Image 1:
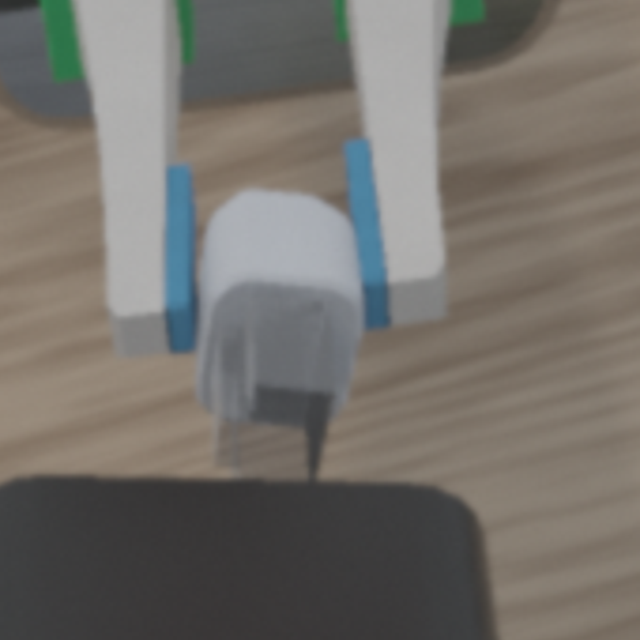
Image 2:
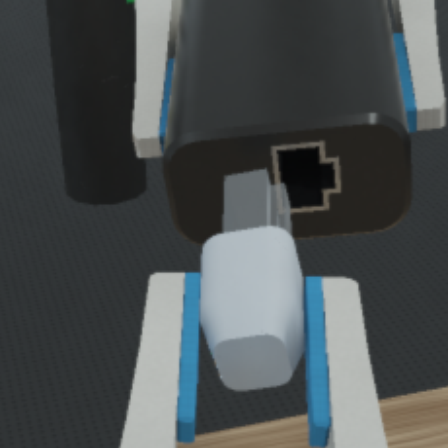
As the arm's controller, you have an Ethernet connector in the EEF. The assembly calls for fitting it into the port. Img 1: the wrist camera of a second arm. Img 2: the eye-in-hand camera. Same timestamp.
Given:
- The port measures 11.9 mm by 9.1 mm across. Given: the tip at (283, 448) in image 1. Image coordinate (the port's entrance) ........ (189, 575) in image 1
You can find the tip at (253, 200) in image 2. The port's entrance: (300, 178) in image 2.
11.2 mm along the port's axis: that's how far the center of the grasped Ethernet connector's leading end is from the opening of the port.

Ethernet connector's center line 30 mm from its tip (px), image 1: (274, 273)
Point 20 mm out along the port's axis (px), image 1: (191, 428)
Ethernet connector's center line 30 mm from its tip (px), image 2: (252, 336)
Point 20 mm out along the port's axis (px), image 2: (303, 252)
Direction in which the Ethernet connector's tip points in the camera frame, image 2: [0.05, -0.74, 0.67]
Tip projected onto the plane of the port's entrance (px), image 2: (253, 160)
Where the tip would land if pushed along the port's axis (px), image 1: (286, 533)

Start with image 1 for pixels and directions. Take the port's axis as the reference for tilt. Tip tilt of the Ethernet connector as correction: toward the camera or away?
As correction, the tip should be tilted 4° away from the camera.

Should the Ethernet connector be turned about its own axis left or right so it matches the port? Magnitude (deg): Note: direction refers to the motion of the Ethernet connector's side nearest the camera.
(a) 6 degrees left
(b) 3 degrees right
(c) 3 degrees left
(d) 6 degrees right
a

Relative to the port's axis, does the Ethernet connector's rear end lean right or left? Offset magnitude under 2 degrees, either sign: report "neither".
neither

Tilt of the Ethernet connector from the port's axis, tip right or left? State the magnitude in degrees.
0 degrees

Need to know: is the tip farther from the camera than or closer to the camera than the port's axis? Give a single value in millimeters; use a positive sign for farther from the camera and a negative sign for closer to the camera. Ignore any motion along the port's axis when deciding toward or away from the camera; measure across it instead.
-3.9

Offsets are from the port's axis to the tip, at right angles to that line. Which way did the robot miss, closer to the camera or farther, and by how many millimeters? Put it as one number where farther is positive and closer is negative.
-3.9 mm
